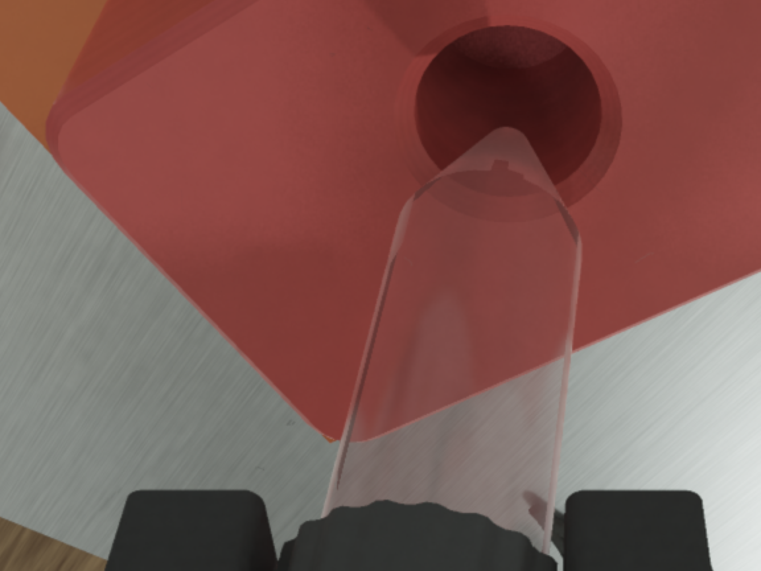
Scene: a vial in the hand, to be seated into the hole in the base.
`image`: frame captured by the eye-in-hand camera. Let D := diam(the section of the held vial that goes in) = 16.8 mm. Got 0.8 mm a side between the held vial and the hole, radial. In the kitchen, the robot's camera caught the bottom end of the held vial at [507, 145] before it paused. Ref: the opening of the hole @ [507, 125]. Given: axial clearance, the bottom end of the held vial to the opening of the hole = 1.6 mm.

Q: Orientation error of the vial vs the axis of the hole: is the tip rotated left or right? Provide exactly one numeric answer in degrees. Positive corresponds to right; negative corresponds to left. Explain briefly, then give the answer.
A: Tip at [507, 145]
30 mm back along its center line: [466, 367]
If it were straight, that would be at [503, 344]
The difference has a component of 36.7 px left
At about 12.34 px/mm, that's 36.7 / 12.34 = 3.0 mm
Its back end leans asin(3.0 / 30) = 6° that way, so its tip points right
Final answer: 6

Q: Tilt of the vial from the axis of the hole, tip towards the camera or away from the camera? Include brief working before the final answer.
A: If it were straight, the vial would be seen about 31° from end-on
It's seen about 36° from end-on
Its back end leans 36 - 31 = 5° away from the camera, so its tip points towards the camera
Final answer: Towards

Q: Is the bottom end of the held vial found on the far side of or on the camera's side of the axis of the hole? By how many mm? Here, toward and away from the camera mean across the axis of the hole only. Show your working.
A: Tip at [507, 145], hole at [507, 125]
Gap along the axis ≈ 1.6 mm
Pushed straight in, it lands at [507, 137]
Its miss has a component of 11.1 px away from the camera
Scale that way ≈ 9.26 px/mm
Offset = 11.1 / 9.26 = 1.2 mm
Final answer: Far side, 1.2 mm

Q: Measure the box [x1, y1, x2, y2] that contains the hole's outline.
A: [413, 35, 602, 206]

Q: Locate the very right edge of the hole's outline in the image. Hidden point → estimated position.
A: [602, 128]

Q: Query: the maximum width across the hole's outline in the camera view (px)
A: 189 px

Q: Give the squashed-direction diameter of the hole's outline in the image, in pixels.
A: 171 px
